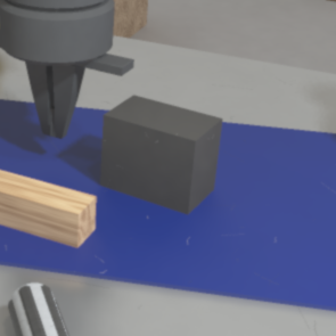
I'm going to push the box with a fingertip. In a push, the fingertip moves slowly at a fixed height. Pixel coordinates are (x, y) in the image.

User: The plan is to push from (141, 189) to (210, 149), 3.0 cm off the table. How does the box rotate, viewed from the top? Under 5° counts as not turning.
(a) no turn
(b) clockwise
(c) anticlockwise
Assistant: c
